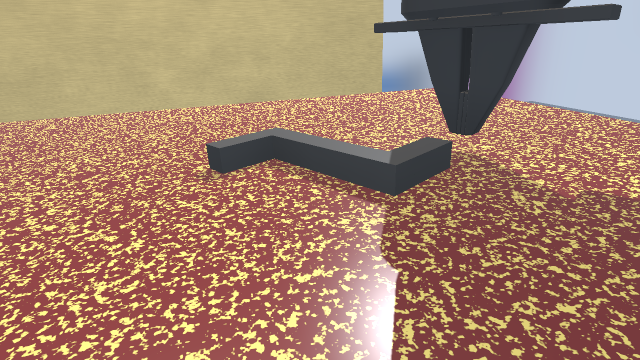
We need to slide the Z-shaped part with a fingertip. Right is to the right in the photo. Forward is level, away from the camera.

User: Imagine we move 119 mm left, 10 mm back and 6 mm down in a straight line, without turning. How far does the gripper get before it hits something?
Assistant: About 84 mm
